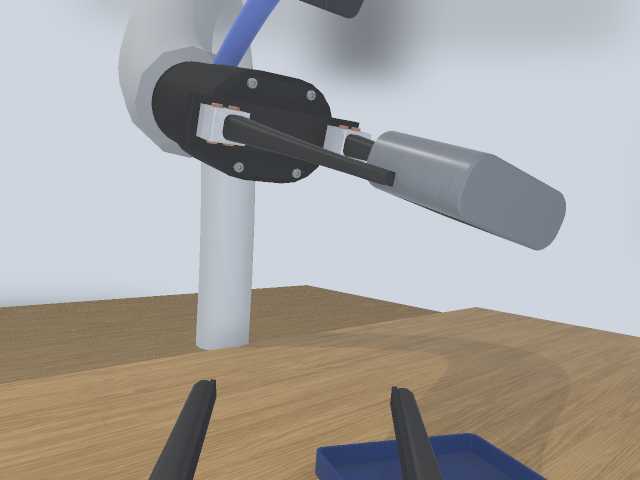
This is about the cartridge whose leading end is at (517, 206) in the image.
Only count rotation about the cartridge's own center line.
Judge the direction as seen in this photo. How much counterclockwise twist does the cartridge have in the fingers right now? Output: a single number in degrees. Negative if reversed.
-12.5
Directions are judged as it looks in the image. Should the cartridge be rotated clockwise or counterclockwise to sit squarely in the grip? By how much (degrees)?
counterclockwise, 12.5°
